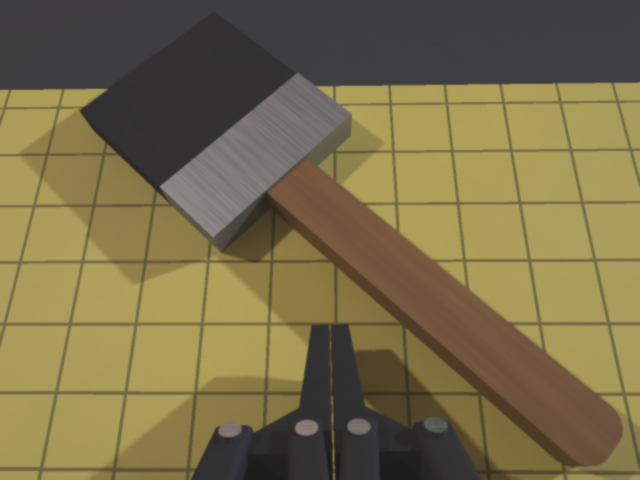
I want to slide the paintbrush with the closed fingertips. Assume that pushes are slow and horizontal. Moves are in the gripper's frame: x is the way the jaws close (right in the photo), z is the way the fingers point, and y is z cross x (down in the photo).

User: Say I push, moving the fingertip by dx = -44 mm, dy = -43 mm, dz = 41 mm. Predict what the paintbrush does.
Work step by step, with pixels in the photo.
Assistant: The push goes from [330, 350] to [193, 176].
In the photo, it goes mostly up.
The center of mass is at [285, 180].
The push's line passes left of the center of mass.
Pushing up, left of the center of mass, turns it clockwise.
Answer: It slides, and turns clockwise by about 15° (seen from above).
